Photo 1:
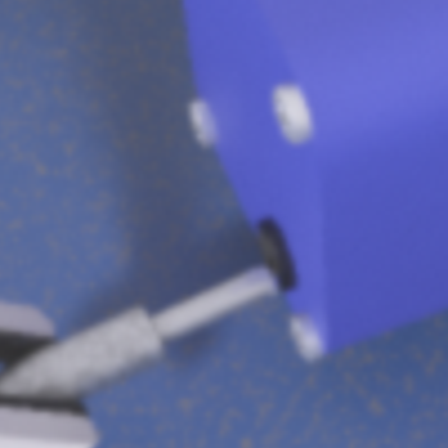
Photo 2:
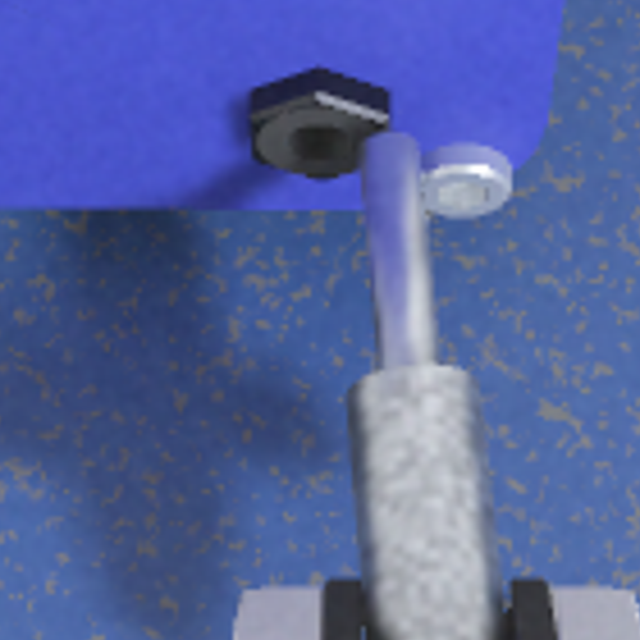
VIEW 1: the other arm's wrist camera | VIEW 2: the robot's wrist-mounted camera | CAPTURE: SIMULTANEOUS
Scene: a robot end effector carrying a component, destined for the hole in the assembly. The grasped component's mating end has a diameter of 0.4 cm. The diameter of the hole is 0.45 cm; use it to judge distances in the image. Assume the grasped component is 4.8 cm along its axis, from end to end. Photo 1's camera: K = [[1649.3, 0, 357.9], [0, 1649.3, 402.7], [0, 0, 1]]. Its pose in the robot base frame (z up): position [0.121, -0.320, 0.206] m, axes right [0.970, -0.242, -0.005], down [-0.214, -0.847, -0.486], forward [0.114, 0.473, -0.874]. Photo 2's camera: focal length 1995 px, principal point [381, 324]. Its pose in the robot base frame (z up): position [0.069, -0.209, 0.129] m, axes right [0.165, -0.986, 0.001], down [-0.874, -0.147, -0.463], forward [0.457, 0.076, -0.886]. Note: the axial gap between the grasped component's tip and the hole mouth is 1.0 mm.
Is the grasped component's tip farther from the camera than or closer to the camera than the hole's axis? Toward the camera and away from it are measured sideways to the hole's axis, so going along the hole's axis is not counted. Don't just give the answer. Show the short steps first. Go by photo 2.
Photo 2: tip at [387, 140], hole at [320, 142]
Photo 1: tip at [273, 277], hole at [268, 257]
Let g be the gap along the axis, d the offset away from photo 2's camera, and s the offset to the right in photo 2
s ≈ 4.4 mm
In photo 2 it looks -0.2 mm out along the axis: 0.84 g + 0.54 d - 0.01 s = -0.2
In photo 1 it looks 2.7 mm across the axis (down is positive): 0.53 d + 0.85 s = 2.7
Solving: g = 1.1 mm, d = -2.0 mm
So: closer

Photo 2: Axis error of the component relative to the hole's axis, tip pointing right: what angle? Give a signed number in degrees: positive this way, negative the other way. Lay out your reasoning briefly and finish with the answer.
Tip at [387, 140]
30 mm back along its center line: [431, 580]
If it were straight, that would be at [384, 577]
The difference has a component of 47.3 px right
At about 17.17 px/mm, that's 47.3 / 17.17 = 2.8 mm
Its rear end leans asin(2.8 / 30) = 5° that way, so its tip points left
So: -5
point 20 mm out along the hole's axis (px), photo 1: [130, 306]
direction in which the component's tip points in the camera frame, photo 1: [0.88, -0.43, 0.20]
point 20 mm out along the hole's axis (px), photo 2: [313, 417]
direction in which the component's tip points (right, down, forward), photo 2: [-0.08, -0.90, 0.44]
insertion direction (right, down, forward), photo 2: [0.01, -0.89, 0.46]
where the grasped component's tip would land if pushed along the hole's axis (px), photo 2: [387, 128]
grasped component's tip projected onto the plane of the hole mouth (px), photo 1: [279, 275]
